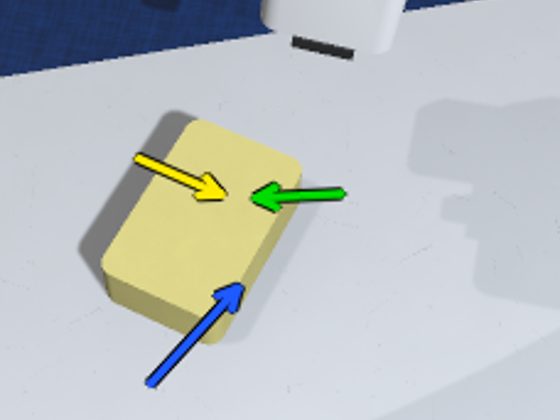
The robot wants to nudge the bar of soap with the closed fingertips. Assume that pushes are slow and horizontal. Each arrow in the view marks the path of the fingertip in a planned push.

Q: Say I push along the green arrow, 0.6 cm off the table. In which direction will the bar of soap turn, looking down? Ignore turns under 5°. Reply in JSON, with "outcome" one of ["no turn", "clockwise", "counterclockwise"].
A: {"outcome": "counterclockwise"}

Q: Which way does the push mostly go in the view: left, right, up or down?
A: left
